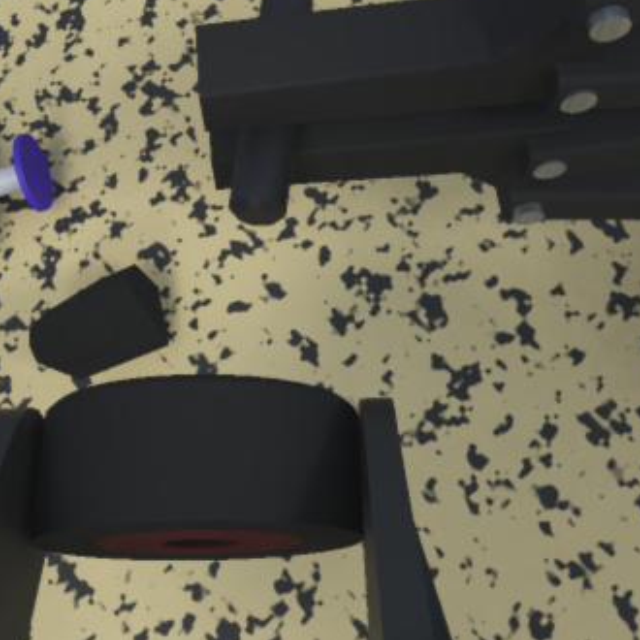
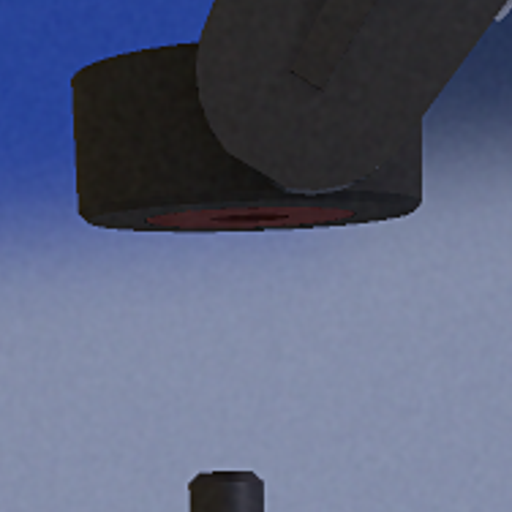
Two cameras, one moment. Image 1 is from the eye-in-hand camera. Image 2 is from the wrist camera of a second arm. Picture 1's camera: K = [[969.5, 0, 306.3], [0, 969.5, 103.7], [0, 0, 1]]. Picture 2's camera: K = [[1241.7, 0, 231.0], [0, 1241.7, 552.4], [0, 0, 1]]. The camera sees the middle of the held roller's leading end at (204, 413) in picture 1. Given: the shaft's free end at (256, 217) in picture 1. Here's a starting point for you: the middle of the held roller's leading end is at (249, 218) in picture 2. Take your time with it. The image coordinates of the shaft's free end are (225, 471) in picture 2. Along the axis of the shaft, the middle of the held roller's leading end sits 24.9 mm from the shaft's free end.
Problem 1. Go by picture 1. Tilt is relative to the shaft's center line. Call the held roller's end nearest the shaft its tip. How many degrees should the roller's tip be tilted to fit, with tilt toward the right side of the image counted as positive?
7°
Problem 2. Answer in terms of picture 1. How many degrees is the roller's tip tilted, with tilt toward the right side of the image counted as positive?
-7°
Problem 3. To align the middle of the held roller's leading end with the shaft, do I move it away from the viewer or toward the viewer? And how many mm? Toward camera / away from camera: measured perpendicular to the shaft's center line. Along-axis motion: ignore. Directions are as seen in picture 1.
2.9 mm away
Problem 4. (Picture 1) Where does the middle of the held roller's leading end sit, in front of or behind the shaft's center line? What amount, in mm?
2.9 mm in front
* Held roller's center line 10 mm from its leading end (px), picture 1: (201, 512)
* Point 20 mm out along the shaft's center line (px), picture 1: (233, 378)
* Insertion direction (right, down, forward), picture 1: [0.10, -0.86, 0.50]
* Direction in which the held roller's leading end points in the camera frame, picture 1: [-0.02, -0.86, 0.51]
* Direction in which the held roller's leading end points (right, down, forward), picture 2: [0.03, 0.98, 0.17]
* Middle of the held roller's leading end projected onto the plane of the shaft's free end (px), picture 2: (257, 471)
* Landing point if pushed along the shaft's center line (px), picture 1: (236, 205)
